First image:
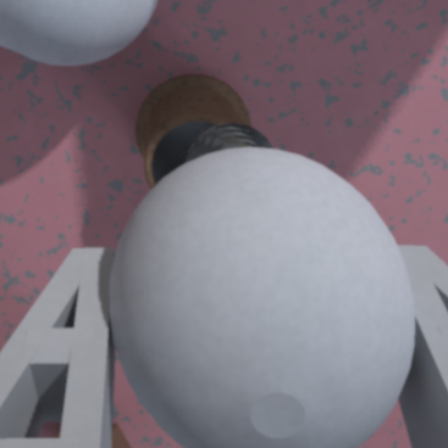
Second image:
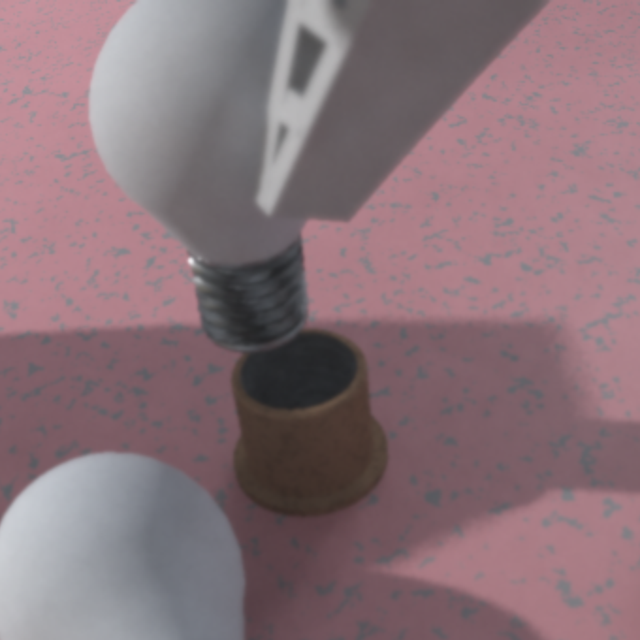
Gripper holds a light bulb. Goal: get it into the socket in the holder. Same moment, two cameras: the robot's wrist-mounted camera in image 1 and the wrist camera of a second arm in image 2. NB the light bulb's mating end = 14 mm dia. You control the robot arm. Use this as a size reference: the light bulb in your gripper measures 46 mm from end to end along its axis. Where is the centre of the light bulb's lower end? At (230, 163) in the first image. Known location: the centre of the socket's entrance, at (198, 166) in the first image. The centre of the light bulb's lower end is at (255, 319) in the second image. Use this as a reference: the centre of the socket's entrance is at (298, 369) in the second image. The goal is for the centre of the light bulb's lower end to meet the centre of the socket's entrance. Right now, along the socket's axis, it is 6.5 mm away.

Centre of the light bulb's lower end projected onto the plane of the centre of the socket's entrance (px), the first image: (226, 146)
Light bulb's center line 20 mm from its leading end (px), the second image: (236, 186)
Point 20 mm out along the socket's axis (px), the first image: (207, 231)
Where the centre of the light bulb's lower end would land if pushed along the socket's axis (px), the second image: (262, 358)
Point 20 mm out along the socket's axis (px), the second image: (281, 239)
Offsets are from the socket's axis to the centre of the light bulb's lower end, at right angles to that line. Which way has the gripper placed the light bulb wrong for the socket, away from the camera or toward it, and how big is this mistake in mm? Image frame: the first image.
Toward the camera, 2.4 mm.
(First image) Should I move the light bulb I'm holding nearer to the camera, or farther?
I should move it farther.
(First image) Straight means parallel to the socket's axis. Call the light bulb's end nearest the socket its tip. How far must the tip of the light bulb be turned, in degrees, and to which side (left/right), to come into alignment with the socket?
2 degrees, left
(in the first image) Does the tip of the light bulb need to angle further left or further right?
Further left
